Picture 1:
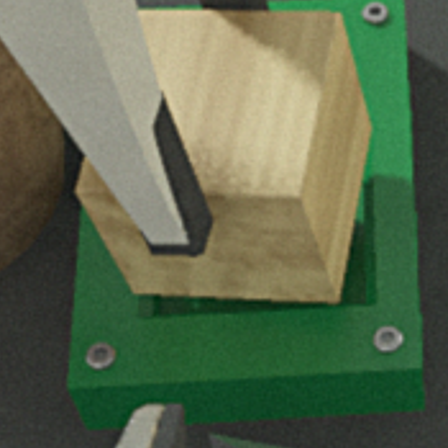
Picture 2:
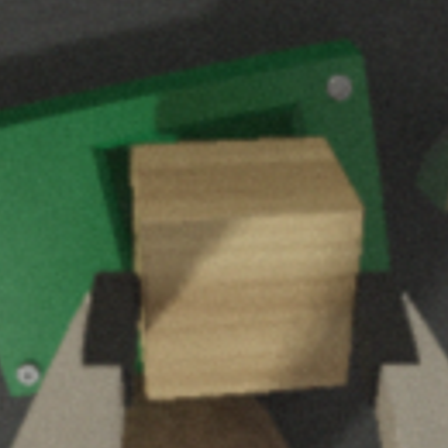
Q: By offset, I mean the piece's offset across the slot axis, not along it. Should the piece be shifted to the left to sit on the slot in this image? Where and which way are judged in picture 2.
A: Yes
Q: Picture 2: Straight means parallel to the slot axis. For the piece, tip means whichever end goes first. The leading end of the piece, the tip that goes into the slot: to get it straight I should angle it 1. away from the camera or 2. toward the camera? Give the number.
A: 1
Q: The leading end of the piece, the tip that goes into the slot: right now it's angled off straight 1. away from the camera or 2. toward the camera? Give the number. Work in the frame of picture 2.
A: 2
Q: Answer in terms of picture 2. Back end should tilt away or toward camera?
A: toward
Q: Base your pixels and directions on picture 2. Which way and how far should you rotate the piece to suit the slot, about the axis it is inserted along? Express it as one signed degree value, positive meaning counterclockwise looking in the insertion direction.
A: +11°
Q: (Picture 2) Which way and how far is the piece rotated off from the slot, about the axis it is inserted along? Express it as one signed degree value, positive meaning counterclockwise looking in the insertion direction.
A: -11°
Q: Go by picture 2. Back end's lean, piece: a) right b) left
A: a
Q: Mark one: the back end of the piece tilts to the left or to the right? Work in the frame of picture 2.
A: right
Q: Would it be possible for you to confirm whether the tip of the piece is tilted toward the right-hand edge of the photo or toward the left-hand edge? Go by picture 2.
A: It is tilted toward the left-hand edge.
